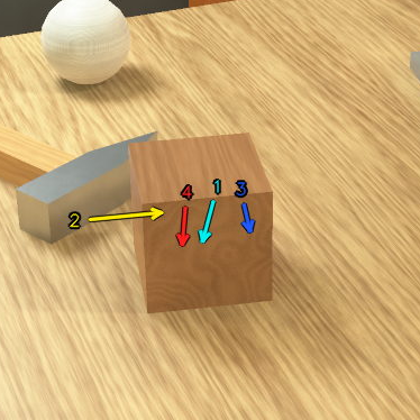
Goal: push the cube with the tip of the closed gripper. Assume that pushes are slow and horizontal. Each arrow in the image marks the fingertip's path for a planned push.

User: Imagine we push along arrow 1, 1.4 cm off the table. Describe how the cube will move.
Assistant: It slides along with almost no turn.
